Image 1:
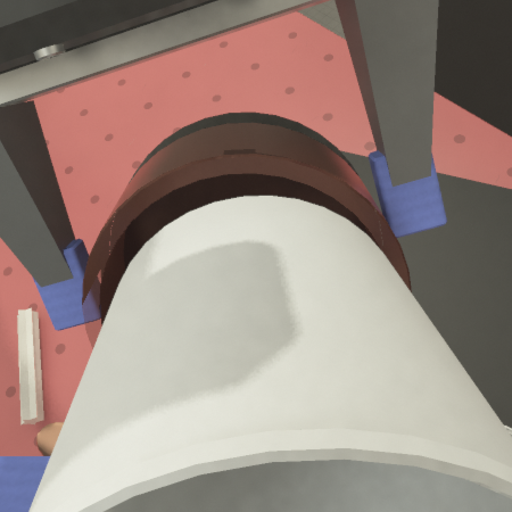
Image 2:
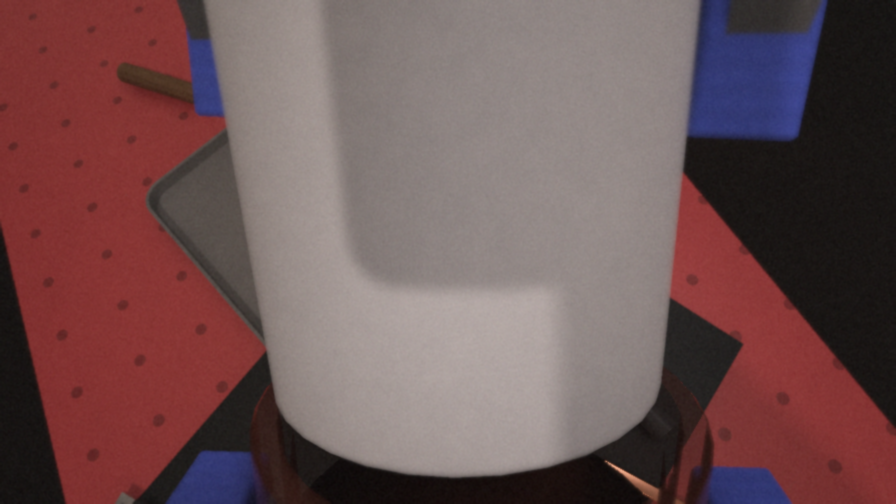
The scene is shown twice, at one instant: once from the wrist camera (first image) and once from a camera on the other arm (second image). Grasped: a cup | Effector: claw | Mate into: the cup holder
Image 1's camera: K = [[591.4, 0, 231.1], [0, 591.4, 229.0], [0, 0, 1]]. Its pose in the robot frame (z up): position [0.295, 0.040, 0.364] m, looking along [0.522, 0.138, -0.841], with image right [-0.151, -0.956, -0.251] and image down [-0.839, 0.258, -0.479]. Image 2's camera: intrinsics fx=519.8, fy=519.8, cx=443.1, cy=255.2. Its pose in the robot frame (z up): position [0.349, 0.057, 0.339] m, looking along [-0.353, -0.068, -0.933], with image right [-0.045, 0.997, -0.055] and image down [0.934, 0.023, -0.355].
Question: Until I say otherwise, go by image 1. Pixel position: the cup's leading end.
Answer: (258, 334)
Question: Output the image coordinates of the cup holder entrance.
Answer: (246, 314)
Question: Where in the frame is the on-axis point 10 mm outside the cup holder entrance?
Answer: (246, 343)
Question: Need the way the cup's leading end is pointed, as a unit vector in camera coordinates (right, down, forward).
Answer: [-0.02, -0.38, 0.93]
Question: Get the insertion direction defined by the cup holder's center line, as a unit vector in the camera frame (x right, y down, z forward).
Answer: [0.02, -0.38, 0.93]
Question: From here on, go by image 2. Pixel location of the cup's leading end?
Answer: (463, 353)
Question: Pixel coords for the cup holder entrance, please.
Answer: (475, 389)
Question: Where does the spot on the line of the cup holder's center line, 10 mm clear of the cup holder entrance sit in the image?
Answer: (476, 328)
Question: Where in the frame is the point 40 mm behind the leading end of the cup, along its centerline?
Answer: (452, 73)
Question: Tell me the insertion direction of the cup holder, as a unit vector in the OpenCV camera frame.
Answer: [0.01, 0.96, 0.28]
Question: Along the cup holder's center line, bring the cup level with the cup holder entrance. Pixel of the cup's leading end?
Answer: (463, 383)
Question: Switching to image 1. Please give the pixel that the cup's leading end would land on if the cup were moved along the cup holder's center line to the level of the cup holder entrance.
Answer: (257, 320)
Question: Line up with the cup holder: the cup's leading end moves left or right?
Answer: Left
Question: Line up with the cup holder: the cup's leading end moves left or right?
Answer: Left
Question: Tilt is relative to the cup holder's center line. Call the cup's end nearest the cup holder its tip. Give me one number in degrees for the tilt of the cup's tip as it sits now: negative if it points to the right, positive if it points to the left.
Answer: +2°
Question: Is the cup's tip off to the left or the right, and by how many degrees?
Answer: The left, 2°
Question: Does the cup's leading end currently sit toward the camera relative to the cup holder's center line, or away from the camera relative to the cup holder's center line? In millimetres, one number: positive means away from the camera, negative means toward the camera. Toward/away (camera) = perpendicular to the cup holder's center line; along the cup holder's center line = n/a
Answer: 1.3
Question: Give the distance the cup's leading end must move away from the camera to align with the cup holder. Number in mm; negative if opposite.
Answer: -1.3
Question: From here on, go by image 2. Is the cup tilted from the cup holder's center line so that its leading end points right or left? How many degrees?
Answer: Right, 2°
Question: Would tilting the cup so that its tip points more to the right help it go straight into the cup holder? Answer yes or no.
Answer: no
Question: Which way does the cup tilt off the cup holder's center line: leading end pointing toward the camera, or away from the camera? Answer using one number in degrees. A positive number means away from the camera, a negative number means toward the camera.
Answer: -1
